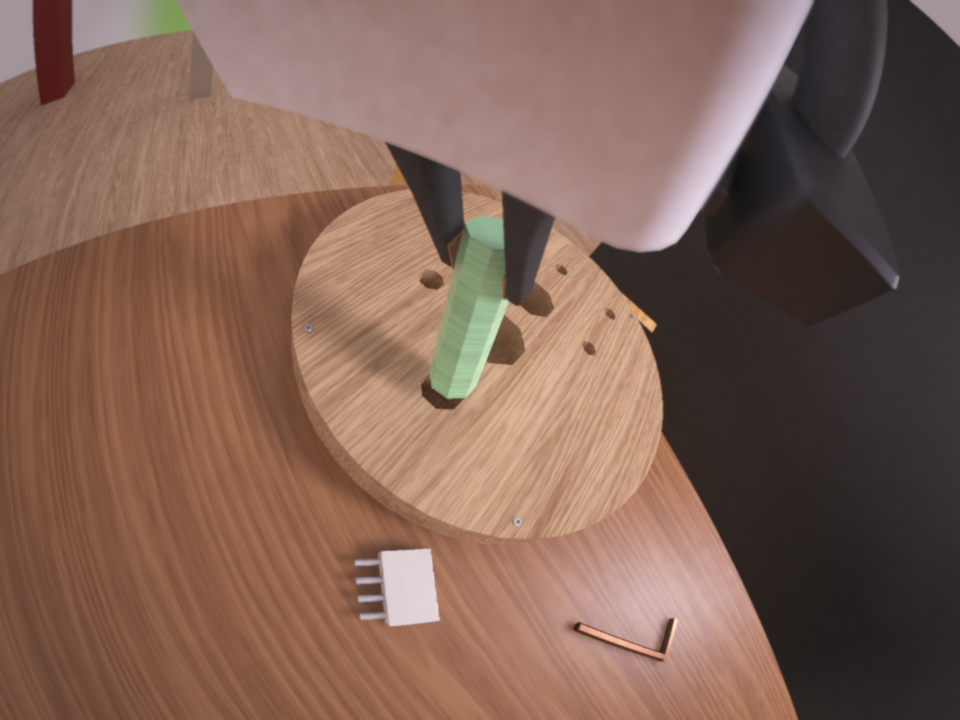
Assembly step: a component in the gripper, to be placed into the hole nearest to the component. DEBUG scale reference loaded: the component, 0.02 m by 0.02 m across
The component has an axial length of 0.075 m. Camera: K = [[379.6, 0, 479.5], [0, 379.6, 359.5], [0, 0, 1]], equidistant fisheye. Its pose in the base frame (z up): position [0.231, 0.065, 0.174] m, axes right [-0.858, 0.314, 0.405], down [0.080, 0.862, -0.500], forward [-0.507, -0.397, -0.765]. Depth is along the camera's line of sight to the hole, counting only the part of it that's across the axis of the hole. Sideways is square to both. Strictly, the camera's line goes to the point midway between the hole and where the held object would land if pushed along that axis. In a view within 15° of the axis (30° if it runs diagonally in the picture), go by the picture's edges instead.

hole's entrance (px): (442, 388)
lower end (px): (452, 379)
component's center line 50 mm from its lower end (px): (479, 292)
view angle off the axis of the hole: 33°
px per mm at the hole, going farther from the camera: 1.8
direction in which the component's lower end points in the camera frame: [-0.24, 0.65, 0.72]
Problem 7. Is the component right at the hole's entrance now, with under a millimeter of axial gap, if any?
no
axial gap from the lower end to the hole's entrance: 10.6 mm
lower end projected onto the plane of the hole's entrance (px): (444, 390)
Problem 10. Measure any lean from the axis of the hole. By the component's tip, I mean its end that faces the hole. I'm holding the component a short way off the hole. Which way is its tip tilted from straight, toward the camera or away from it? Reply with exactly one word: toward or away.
toward
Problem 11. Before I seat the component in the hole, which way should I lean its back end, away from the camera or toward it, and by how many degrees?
Toward the camera, by 3 degrees.
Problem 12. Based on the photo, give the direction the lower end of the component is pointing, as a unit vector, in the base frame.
[-0.11, 0.20, -0.97]
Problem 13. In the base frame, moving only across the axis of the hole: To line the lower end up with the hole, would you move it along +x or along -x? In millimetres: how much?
+x, 0.8 mm
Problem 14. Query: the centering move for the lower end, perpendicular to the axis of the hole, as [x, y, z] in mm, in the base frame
[0.8, -0.8, 0.0]
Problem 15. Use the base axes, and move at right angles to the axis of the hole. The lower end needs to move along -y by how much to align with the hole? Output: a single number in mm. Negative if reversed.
0.8
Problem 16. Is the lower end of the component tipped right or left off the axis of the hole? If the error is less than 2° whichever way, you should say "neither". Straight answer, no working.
right
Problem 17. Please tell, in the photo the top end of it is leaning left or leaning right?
left
